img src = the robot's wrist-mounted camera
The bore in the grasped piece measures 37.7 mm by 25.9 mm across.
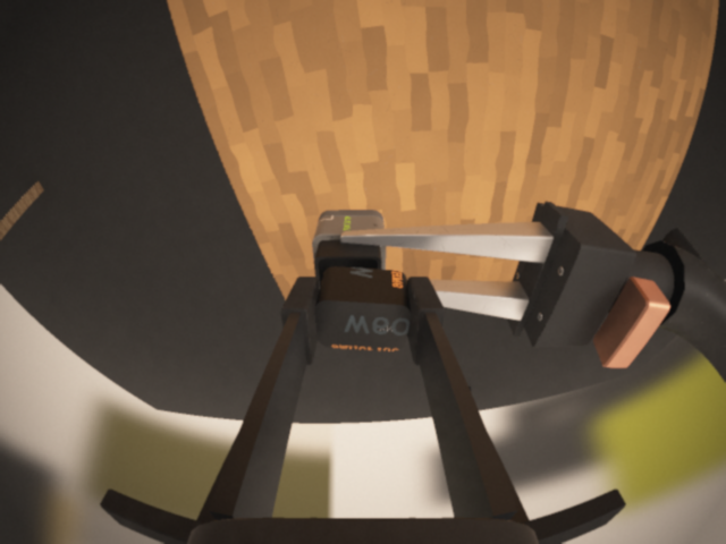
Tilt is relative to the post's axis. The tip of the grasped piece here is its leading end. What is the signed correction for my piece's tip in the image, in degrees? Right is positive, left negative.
-2.6°

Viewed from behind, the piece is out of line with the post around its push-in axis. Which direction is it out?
Clockwise

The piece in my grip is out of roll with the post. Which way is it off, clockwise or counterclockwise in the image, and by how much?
Clockwise, by 2.4°.

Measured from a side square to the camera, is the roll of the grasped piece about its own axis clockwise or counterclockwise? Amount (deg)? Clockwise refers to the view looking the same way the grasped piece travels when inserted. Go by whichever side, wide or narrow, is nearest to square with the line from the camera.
0.5 degrees counterclockwise

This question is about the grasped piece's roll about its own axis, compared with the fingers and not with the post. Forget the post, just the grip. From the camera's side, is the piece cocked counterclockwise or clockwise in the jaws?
clockwise

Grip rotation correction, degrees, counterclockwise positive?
+2.4°

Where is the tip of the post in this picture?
(348, 275)

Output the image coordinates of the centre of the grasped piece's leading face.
(364, 292)

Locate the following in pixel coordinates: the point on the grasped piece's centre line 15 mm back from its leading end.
(363, 311)

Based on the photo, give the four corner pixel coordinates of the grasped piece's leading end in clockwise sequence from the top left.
(323, 265), (408, 270), (401, 315), (325, 310)

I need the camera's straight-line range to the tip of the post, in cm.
16.6 cm

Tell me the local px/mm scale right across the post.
1.9

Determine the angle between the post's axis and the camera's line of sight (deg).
35.1

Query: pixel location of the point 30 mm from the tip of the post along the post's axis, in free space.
(345, 313)

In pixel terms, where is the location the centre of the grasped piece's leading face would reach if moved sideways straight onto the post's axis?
(347, 291)

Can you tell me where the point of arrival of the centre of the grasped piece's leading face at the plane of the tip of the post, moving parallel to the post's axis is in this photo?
(364, 276)
